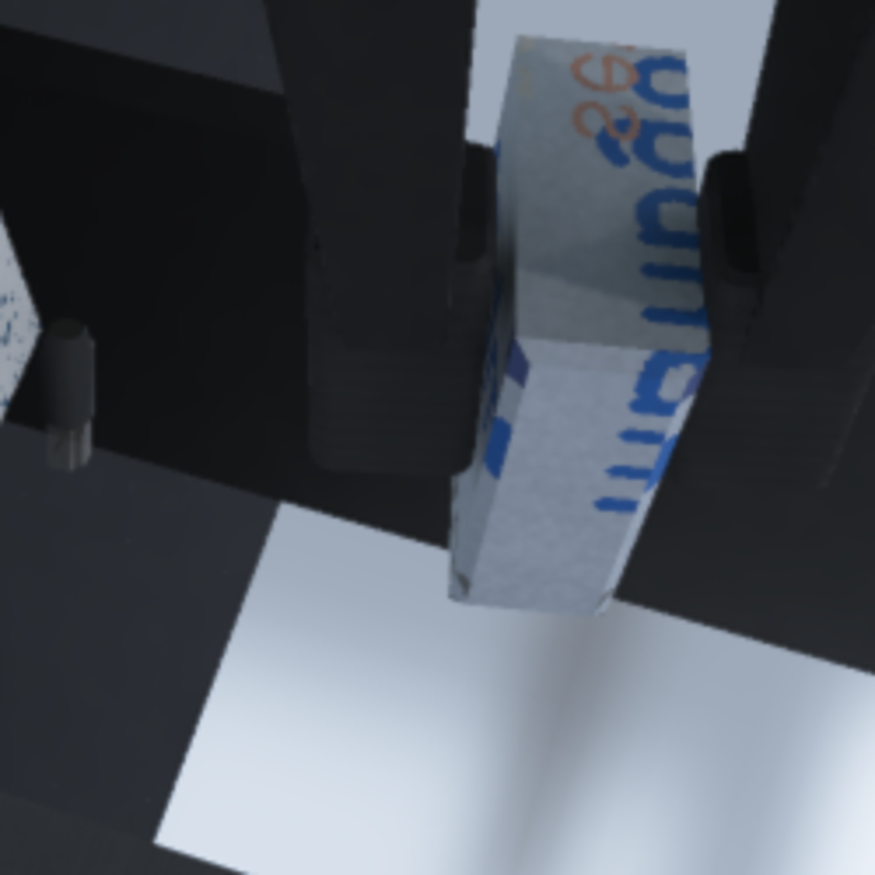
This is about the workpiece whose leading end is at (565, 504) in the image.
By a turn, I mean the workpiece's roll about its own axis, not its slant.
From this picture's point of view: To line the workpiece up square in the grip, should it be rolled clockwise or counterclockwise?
counterclockwise
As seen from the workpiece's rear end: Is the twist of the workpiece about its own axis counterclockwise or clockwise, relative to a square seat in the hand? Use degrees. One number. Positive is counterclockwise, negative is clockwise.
5
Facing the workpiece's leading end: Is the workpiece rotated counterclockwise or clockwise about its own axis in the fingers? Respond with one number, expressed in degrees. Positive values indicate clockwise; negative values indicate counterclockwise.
5
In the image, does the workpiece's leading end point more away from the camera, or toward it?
toward
